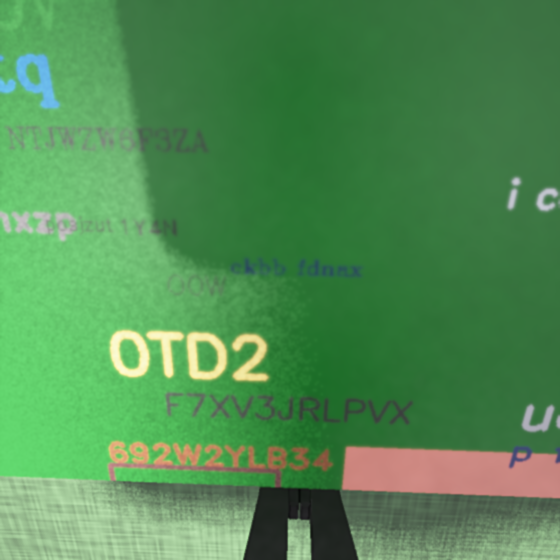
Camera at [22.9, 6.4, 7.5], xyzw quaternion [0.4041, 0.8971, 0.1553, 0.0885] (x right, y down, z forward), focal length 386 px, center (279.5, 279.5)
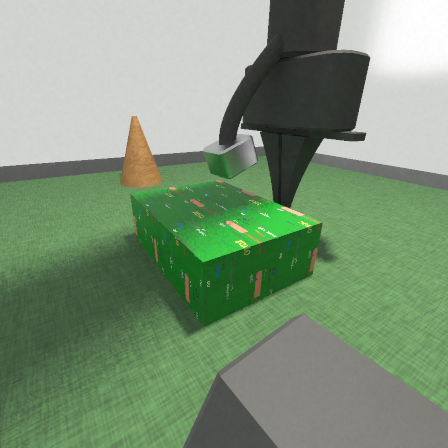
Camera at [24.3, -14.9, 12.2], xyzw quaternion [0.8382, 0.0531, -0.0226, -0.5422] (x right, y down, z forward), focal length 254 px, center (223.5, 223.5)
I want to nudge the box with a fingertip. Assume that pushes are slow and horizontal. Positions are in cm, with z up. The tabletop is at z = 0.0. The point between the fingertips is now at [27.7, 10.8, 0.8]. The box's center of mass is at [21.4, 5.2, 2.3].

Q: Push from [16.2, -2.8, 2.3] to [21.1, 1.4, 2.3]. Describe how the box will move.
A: It slides, and turns counterclockwise by about 10° (seen from above).
